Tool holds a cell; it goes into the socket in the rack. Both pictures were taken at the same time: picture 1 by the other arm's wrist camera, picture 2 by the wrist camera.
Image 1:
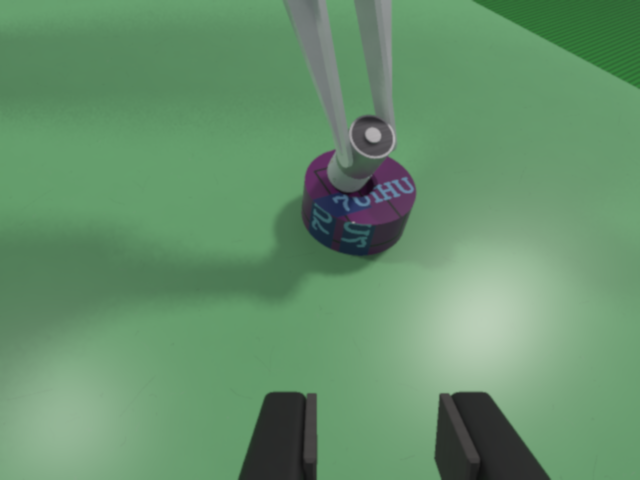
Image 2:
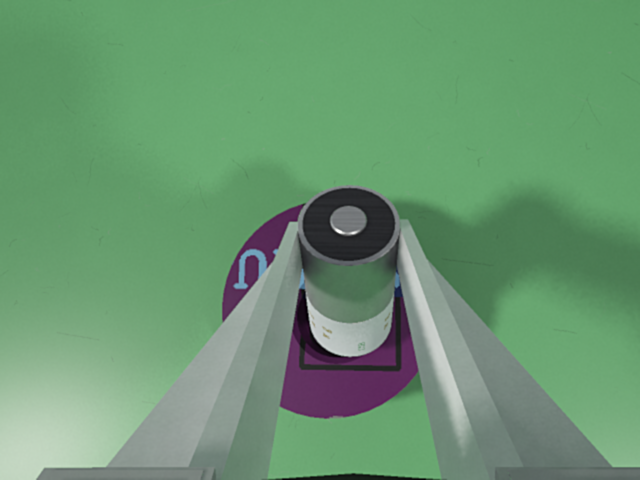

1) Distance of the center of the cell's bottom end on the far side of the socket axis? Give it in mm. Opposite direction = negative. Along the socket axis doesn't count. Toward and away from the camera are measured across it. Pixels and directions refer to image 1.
-2
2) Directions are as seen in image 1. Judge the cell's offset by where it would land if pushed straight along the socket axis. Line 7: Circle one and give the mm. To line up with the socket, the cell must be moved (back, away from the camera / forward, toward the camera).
Back, away from the camera, 2 mm
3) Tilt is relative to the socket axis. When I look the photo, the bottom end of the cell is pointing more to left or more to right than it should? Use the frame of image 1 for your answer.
left
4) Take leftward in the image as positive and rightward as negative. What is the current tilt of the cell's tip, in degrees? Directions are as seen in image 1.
11.3°
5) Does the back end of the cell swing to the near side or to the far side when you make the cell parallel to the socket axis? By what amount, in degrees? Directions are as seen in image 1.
far side, 23.3°
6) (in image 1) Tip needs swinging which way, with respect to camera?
Toward the camera.
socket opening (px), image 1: (354,180)
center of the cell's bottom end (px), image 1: (347,173)
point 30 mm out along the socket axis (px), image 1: (362,143)
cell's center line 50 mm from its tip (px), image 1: (372,136)
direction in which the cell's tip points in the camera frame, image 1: [-0.22, 0.26, 0.94]
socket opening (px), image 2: (336,315)
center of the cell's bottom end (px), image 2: (350,319)
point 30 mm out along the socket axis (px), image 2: (323,308)
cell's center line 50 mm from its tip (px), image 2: (348,222)
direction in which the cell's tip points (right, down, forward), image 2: [0.05, 0.60, 0.80]
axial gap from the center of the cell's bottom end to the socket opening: 7 mm
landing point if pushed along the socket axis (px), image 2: (352,320)
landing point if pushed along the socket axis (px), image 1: (345,180)
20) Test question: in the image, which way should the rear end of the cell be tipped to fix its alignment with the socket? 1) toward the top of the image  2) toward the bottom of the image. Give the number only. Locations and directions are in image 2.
2
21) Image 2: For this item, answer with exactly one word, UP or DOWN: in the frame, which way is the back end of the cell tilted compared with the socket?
UP
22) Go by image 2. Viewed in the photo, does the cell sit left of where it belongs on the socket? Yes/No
No
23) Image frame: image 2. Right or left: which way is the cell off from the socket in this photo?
It's off to the right.
